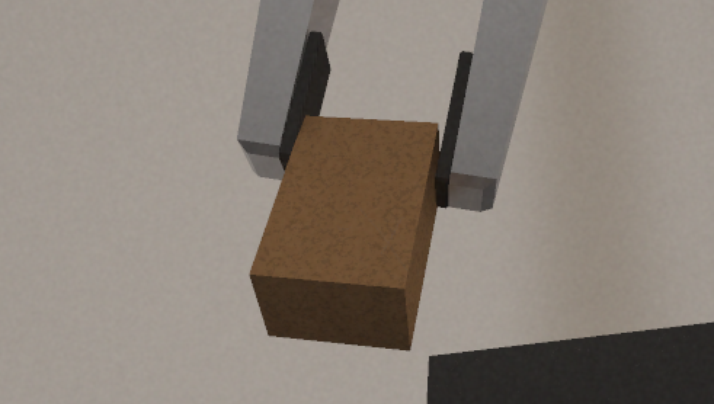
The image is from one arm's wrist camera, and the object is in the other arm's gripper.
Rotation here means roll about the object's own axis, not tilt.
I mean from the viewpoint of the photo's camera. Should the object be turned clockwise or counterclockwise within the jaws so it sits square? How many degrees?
5 degrees clockwise
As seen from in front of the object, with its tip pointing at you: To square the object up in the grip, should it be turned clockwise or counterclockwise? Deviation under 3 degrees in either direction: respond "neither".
clockwise
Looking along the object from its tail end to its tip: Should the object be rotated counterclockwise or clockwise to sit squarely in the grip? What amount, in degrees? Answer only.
5 degrees counterclockwise
